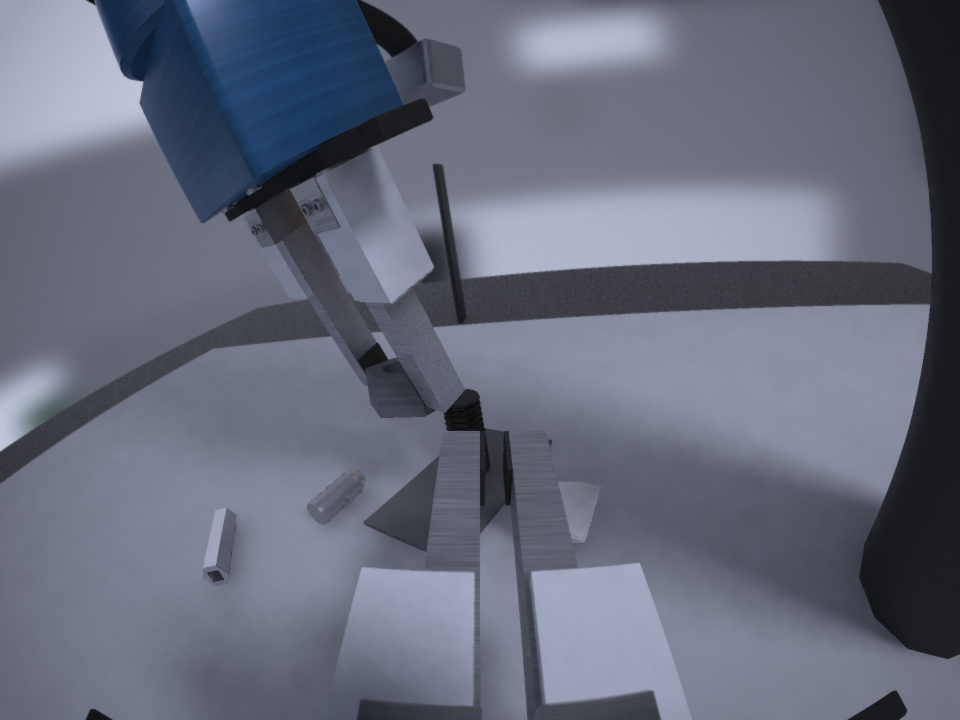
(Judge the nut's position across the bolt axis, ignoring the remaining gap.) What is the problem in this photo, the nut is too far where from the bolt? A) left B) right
A
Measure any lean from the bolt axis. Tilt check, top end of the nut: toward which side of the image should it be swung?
Left
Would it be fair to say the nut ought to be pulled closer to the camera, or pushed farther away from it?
pushed
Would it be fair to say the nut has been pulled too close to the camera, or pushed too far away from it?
pulled
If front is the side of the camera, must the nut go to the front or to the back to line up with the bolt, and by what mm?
To the back, 21.2 mm.
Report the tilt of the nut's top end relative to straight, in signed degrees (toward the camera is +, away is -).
-4.8°
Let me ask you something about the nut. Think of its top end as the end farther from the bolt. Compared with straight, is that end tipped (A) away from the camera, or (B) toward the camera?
A
